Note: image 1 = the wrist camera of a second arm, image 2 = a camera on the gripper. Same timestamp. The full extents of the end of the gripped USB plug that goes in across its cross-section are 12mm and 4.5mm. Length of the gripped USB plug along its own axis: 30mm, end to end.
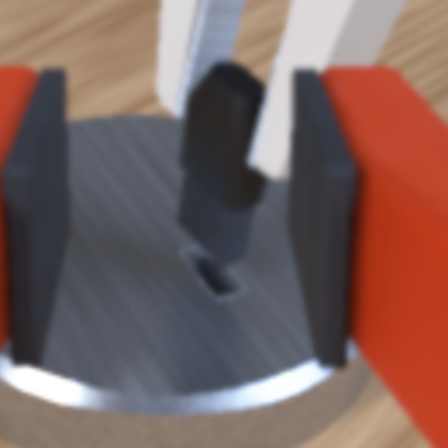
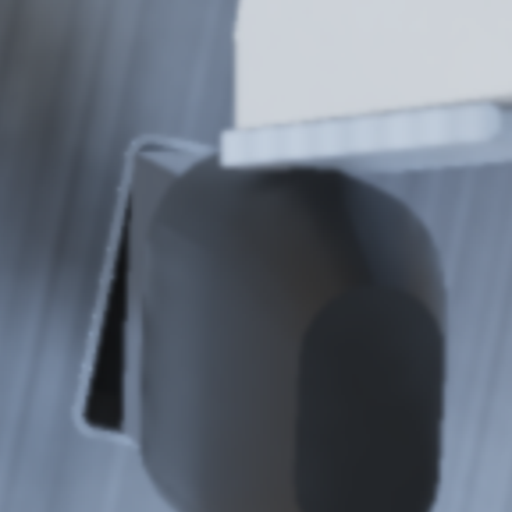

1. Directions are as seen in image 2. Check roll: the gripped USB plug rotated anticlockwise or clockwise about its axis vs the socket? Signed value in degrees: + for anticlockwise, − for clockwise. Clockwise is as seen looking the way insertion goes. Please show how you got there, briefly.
Across its tip, its midline runs from (174, 437) to (185, 152)
Matched to the socket, that would run from (147, 434) to (213, 155)
So it's rolled about 11° anticlockwise
=> 11
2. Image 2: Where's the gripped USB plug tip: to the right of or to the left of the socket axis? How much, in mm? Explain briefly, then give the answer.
Tip at (180, 295), socket at (165, 294)
Gap along the axis ≈ 6.0 mm
Pushed straight in, it lands at (147, 290)
Its miss has a component of 18.6 px to the left
Scale that way ≈ 22.76 px/mm
Offset = 18.6 / 22.76 = 0.8 mm
=> 0.8 mm left
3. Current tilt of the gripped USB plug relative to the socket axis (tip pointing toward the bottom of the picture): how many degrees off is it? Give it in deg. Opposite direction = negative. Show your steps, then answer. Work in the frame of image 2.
Tip at (180, 295)
30 mm back along its center line: (369, 419)
If it were straight, that would be at (385, 326)
The difference has a component of 92.9 px toward the bottom of the picture
At about 28.95 px/mm, that's 92.9 / 28.95 = 3.2 mm
Its rear end leans asin(3.2 / 30) = 6° that way, so its tip points toward the top of the picture
=> -6
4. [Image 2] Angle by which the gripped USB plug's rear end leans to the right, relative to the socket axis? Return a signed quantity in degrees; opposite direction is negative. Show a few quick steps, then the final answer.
Tip at (180, 295)
30 mm back along its center line: (369, 419)
If it were straight, that would be at (385, 326)
The difference has a component of 15.0 px to the left
At about 28.02 px/mm, that's 15.0 / 28.02 = 0.5 mm
Its rear end leans asin(0.5 / 30) = 1° that way, so its tip points to the right
=> -1
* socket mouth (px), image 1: (212, 271)
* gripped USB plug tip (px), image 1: (210, 240)
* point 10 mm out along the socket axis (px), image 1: (217, 218)
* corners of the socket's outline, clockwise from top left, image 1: (179, 251), (208, 244), (245, 291), (216, 298)
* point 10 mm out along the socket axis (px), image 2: (222, 303)
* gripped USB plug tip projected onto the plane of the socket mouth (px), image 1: (207, 272)
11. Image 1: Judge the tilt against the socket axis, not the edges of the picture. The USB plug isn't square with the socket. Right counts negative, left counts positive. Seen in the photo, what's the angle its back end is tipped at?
-3°
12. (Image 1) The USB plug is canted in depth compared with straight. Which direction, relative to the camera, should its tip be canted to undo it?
Toward the camera
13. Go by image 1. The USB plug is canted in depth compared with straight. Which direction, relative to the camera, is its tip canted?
Away from the camera
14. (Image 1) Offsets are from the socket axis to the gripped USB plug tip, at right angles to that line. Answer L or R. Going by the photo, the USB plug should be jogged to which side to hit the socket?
R
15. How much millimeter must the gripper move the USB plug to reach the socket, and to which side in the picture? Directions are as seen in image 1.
0.7 mm to the right
